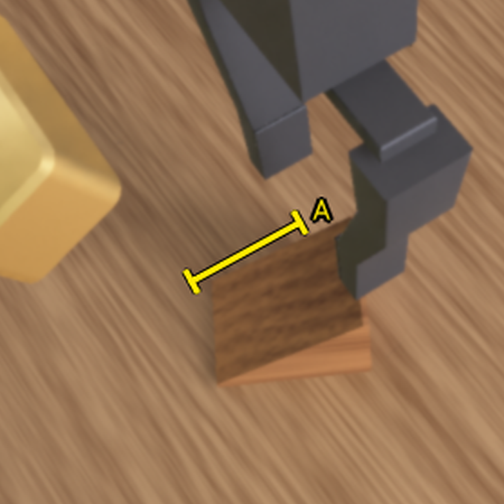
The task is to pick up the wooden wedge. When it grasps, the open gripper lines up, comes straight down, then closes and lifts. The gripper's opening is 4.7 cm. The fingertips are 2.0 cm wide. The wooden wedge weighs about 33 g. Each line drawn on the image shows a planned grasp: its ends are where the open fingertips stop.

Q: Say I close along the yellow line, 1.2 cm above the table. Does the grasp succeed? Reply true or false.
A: false
